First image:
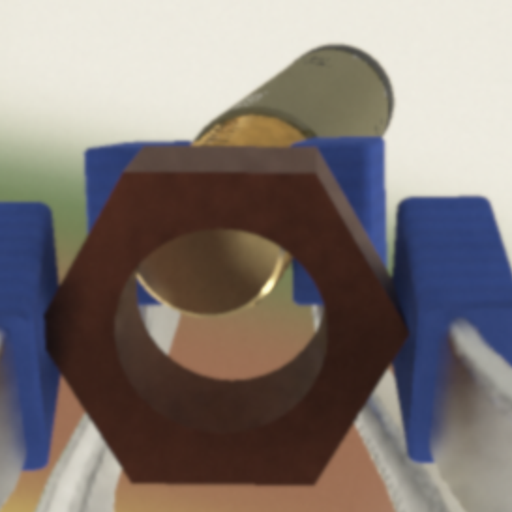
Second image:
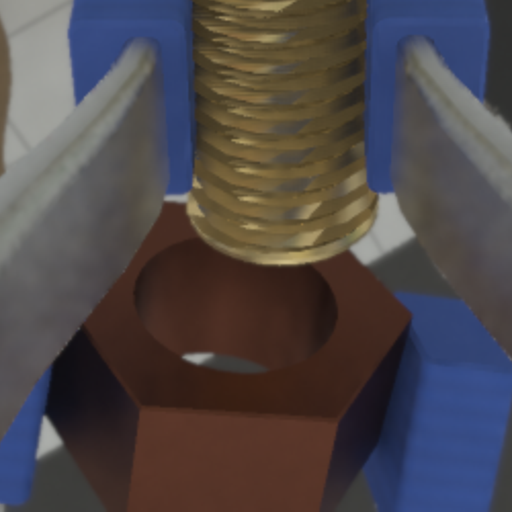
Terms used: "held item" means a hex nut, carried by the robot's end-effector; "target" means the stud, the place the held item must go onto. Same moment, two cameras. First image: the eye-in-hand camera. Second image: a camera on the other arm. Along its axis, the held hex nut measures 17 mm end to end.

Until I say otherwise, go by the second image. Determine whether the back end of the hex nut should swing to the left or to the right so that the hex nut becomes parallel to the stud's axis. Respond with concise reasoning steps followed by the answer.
Leading end at (236, 299)
10 mm back along its center line: (224, 373)
If it were straight, that would be at (239, 375)
The difference has a component of 15.4 px to the left
At about 9.54 px/mm, that's 15.4 / 9.54 = 1.6 mm
Its back end leans asin(1.6 / 10) = 9° that way, so its leading end points to the right
So: Right

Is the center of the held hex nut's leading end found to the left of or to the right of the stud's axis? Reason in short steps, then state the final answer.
Leading end at (236, 299), stud at (284, 210)
Gap along the axis ≈ 8.5 mm
Pushed straight on, it lands at (233, 231)
Its miss has a component of 51.3 px to the left
Scale that way ≈ 9.97 px/mm
Offset = 51.3 / 9.97 = 5.1 mm
So: Left

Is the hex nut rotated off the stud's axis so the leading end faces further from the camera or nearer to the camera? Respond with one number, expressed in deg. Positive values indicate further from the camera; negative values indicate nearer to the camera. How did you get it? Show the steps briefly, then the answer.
Leading end at (236, 299)
10 mm back along its center line: (224, 373)
If it were straight, that would be at (239, 375)
The difference has a component of 2.1 px further from the camera
At about 6.48 px/mm, that's 2.1 / 6.48 = 0.3 mm
Its back end leans asin(0.3 / 10) = 2° that way, so its leading end points nearer to the camera
So: -2

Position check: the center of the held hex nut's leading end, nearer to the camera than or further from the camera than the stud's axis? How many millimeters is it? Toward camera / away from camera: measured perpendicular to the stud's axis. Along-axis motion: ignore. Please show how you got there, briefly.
The second image: leading end at (236, 299), stud at (284, 210)
The first image: leading end at (231, 289), stud at (202, 240)
Let g be the gap along the axis, d the offset away from the second image's camera, and s the offset to the right in the second image
s ≈ -5.1 mm
In the second image it looks 8.9 mm out along the axis: 0.82 g - 0.58 d - 0.01 s = 8.9
In the first image it looks 6.0 mm across the axis (right is positive): -0.7 d - 0.72 s = 6.0
Solving: g = 8.4 mm, d = -3.3 mm
So: Nearer, 3.3 mm
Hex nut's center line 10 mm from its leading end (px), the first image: (225, 313)
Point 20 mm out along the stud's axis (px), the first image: (156, 289)
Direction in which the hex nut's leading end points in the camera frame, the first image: [0.04, -0.24, 0.97]
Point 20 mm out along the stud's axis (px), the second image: (287, 363)
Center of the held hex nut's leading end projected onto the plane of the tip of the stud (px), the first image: (247, 269)
